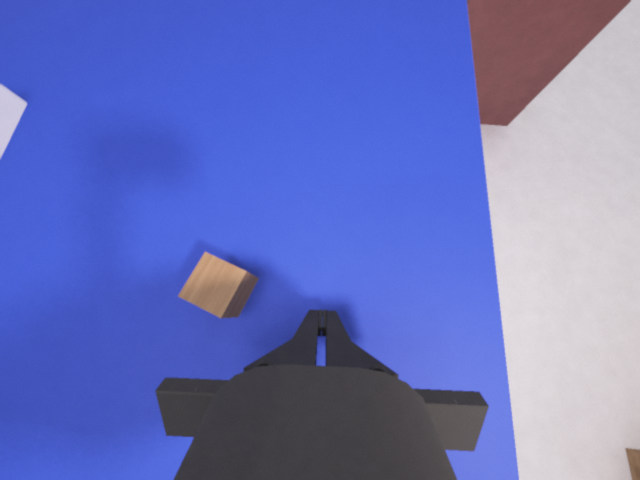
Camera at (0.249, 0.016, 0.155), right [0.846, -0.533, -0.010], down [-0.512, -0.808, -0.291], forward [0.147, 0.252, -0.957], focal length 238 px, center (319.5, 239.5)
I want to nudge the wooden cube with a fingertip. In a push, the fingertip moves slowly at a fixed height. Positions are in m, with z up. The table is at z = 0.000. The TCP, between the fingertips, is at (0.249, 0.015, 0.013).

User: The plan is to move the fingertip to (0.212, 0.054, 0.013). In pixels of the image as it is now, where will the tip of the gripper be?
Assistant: (233, 289)

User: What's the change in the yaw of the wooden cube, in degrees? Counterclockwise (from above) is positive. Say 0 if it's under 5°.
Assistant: 0

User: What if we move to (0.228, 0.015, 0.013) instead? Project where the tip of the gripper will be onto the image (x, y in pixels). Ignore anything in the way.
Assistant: (291, 334)

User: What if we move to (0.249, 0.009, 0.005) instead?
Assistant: (327, 322)

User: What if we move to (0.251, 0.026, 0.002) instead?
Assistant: (315, 296)
